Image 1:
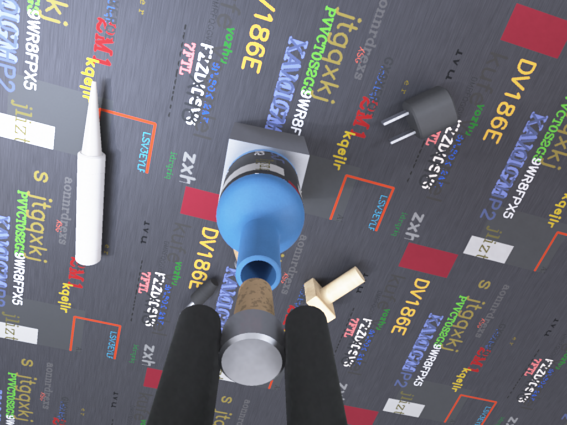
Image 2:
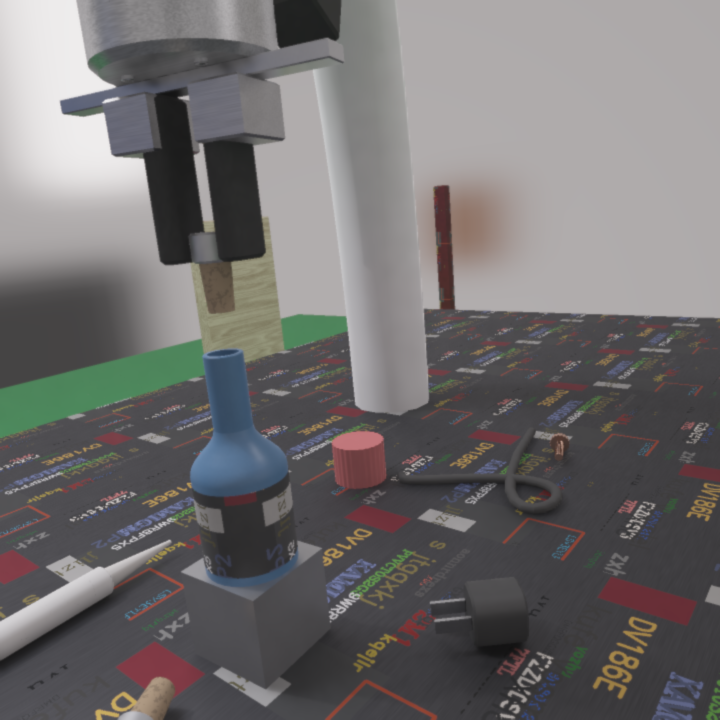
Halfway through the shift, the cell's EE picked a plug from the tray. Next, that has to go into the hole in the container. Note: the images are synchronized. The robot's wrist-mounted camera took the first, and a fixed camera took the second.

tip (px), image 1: (255, 292)
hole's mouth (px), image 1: (258, 275)
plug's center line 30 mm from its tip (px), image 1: (252, 357)
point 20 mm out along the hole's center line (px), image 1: (257, 309)
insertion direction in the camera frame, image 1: [-0.03, -0.40, 0.91]
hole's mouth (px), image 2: (222, 352)
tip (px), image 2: (222, 311)
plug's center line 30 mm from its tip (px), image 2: (211, 237)
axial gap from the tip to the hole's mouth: 16.5 mm
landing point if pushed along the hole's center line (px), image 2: (227, 350)
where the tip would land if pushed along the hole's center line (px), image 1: (256, 266)
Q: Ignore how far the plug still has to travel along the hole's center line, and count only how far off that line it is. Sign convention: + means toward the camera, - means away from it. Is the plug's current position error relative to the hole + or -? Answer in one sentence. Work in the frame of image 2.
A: The error is -.
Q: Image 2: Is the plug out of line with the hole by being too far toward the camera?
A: No
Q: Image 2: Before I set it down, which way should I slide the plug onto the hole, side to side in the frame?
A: Left
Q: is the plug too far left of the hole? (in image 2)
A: no
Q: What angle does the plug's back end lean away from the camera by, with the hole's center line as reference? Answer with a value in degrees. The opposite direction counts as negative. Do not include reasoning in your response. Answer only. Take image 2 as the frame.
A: 0.1
